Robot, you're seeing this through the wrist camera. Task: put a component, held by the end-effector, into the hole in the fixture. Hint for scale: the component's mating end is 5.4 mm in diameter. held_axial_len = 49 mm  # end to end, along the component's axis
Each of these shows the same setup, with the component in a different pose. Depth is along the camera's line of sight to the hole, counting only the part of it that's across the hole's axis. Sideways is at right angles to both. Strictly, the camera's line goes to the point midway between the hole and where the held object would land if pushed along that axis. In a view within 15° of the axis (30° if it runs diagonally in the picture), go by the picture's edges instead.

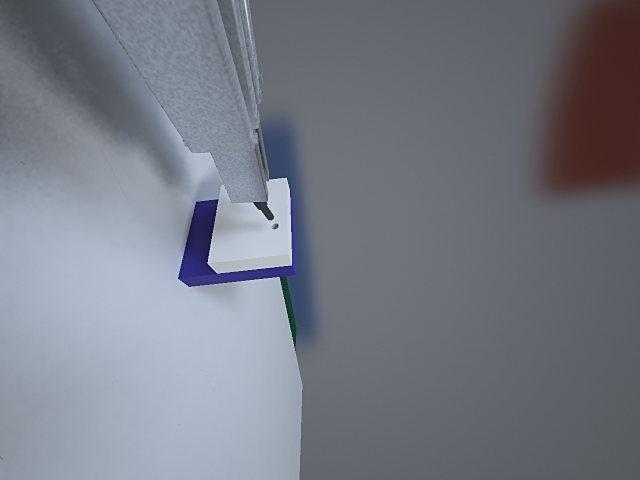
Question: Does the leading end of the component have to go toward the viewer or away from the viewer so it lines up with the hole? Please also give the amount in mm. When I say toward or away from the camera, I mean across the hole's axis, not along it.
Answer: 1.3 mm away
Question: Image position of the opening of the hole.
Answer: [274, 226]
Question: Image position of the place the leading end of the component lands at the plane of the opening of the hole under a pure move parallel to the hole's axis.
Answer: [274, 227]

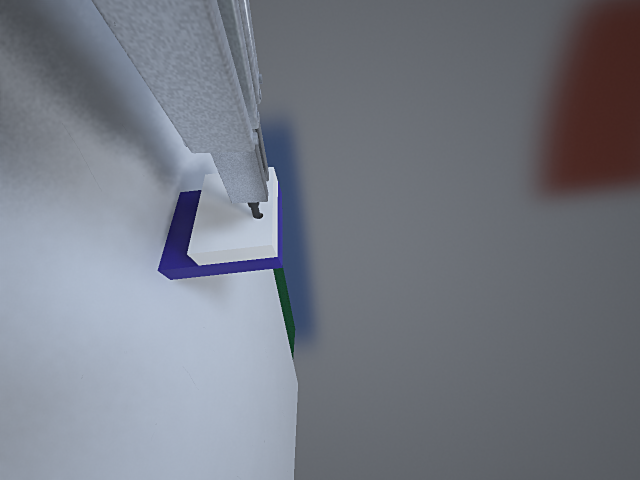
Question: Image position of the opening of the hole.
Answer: [259, 215]
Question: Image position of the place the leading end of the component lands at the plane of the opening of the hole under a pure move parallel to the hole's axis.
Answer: [256, 216]

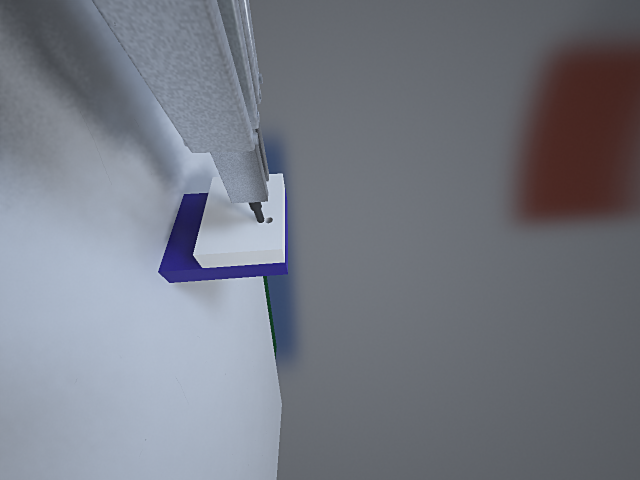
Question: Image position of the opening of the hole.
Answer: [268, 220]
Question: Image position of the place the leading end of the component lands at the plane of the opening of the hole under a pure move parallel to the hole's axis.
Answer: [261, 220]

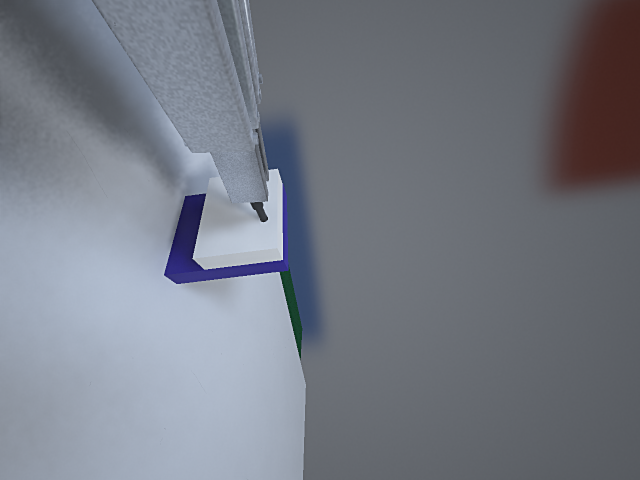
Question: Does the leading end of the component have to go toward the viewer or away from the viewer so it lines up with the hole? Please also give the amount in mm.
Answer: 0.0 mm
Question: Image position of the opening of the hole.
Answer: [264, 218]
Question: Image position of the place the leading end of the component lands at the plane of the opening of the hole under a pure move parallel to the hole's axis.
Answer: [264, 218]

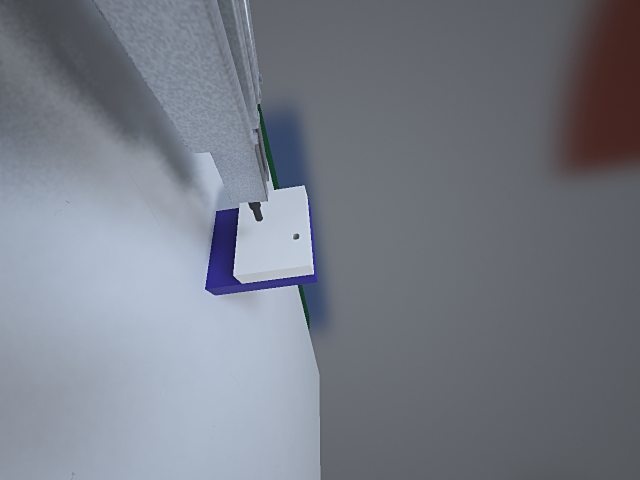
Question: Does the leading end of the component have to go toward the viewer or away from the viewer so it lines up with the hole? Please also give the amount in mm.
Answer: 13.5 mm toward
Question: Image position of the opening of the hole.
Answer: [295, 236]
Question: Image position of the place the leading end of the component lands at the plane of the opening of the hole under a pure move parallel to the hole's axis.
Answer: [268, 234]

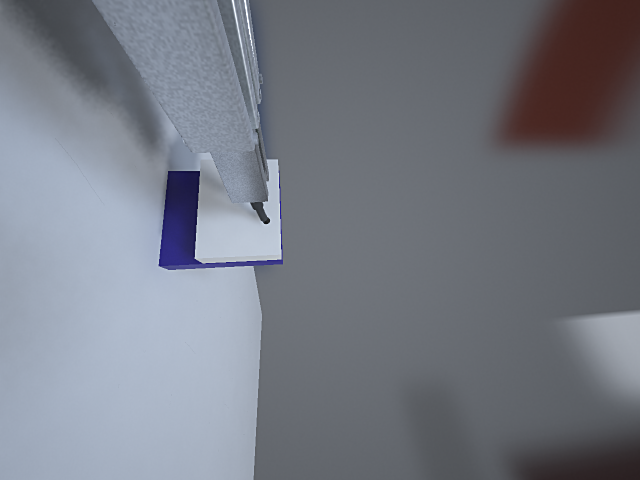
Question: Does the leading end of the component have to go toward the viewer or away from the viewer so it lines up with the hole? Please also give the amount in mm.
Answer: 0.6 mm toward
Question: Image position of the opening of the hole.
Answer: [266, 220]
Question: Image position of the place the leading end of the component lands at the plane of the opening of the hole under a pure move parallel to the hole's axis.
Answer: [264, 220]

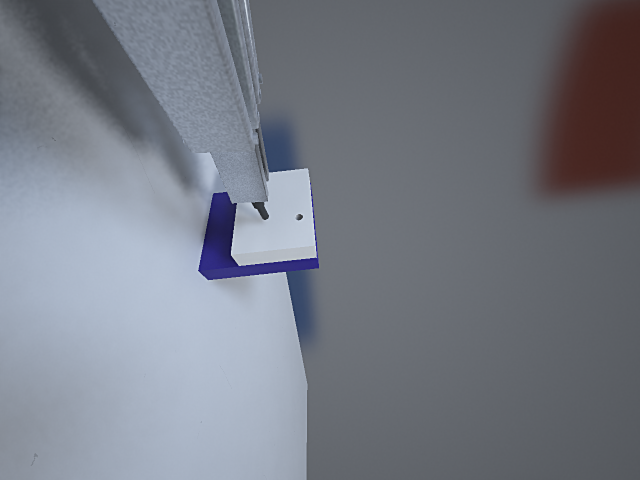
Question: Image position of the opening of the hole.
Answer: [298, 217]
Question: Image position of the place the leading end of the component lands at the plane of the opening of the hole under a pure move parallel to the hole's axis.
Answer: [267, 220]
